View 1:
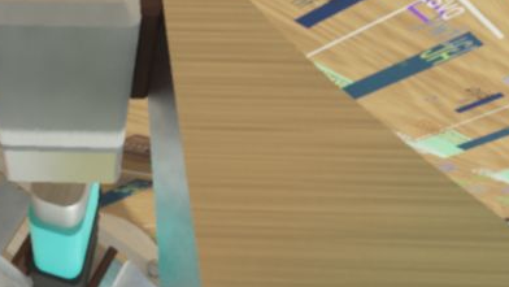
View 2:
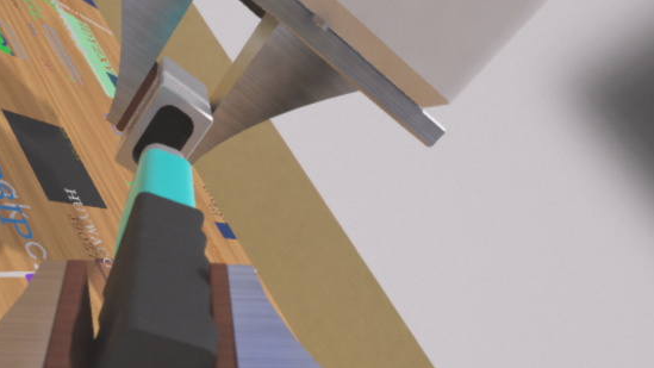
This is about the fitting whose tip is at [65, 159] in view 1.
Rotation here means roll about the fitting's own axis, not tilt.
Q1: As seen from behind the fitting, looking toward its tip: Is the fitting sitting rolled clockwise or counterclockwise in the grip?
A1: clockwise

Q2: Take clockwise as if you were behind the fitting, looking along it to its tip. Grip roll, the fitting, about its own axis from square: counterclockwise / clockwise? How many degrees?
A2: 18.6 degrees clockwise

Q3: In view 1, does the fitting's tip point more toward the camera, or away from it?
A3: toward

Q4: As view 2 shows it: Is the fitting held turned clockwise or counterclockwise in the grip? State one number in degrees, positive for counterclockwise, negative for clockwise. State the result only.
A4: -18.6

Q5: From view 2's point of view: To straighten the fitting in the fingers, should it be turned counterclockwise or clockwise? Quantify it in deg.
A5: 18.6 degrees counterclockwise
